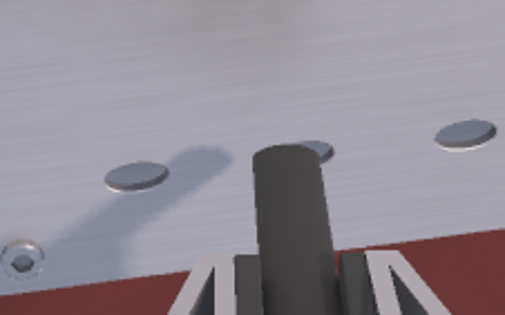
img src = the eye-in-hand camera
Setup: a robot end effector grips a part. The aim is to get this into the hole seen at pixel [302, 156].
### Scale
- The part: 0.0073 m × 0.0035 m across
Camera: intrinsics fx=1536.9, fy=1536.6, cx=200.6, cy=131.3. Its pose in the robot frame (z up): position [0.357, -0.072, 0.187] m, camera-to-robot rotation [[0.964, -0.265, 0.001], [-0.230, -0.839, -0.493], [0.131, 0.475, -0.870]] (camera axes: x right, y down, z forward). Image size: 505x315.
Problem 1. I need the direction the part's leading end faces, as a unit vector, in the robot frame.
[0.11, -0.09, -0.99]
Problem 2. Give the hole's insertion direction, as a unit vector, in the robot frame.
[0.00, 0.00, -1.00]
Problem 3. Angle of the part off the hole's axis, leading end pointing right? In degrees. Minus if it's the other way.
6
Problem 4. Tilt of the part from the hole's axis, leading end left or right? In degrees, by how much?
6° right
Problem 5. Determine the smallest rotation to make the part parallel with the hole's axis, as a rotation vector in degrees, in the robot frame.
[5, 7, 0]
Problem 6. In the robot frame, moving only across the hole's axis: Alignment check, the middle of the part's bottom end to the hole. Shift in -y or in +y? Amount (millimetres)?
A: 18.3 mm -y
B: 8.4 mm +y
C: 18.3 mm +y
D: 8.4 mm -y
D
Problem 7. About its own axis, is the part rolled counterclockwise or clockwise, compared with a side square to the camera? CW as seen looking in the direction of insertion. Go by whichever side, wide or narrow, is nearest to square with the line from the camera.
clockwise
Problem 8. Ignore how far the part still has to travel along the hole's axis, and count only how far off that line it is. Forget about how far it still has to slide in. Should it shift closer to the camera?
No
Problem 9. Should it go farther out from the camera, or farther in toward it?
Farther out from the camera, 8.7 mm.
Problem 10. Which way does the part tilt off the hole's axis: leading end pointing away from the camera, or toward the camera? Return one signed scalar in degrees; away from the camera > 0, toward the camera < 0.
6
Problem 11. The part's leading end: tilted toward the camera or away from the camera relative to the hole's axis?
away
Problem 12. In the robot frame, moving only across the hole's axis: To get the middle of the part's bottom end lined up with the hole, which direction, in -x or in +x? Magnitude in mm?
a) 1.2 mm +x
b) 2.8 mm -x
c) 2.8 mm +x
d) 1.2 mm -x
c
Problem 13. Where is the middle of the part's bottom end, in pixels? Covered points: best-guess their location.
[285, 157]
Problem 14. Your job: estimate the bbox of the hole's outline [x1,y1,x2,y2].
[272, 142, 333, 170]
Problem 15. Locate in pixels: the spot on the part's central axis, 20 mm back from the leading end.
[295, 248]
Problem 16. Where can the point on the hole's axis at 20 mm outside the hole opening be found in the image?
[338, 247]
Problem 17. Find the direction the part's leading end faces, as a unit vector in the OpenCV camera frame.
[0.00, -0.42, 0.91]
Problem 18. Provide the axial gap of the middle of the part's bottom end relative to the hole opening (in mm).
13.1
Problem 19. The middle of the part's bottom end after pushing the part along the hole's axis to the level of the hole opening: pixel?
[265, 102]
